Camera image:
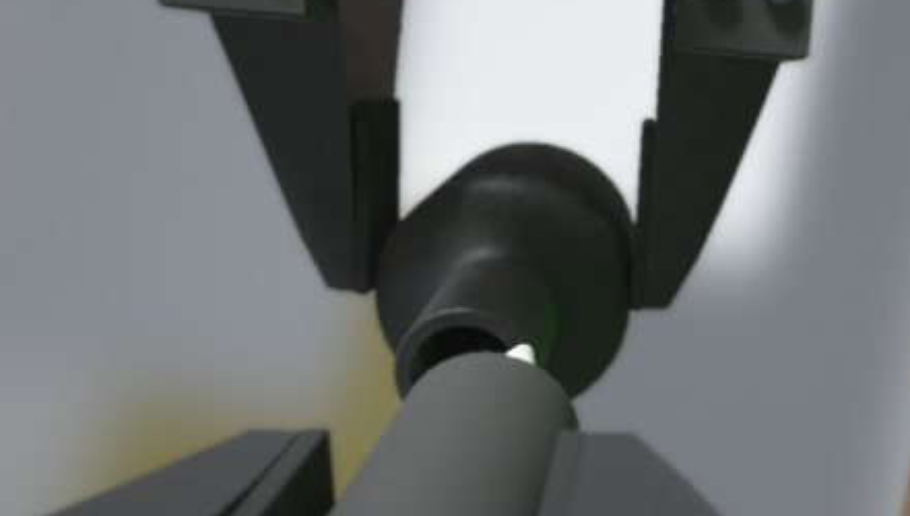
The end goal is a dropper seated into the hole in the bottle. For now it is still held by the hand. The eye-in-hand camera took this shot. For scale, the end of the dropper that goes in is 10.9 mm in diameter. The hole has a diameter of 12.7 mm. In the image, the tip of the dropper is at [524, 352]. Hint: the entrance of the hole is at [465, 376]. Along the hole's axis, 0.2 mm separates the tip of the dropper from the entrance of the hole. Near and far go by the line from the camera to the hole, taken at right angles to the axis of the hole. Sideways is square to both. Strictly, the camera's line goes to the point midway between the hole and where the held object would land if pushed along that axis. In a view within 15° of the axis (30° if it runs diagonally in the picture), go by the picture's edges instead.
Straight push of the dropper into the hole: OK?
No. Shift the dropper 5.1 mm to the left and 5.6 mm away from the viewer. Then guide it straight in.
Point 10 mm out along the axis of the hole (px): [446, 411]
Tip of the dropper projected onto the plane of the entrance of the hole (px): [524, 352]
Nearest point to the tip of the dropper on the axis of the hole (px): [464, 376]
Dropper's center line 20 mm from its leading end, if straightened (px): [495, 426]
